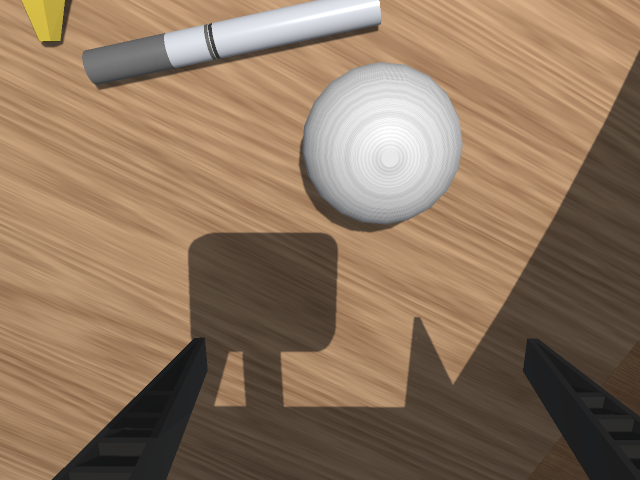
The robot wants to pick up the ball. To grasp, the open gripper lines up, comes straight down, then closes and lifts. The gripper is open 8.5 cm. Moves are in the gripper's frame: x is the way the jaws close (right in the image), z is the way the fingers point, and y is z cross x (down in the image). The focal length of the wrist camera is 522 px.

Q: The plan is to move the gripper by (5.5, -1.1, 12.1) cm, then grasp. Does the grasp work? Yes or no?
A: No

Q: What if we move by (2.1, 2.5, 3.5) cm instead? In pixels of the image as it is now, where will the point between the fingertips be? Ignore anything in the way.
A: (416, 366)

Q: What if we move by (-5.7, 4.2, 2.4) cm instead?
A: (188, 426)

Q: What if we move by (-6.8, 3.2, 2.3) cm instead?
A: (150, 402)

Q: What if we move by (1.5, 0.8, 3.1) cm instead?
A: (403, 325)
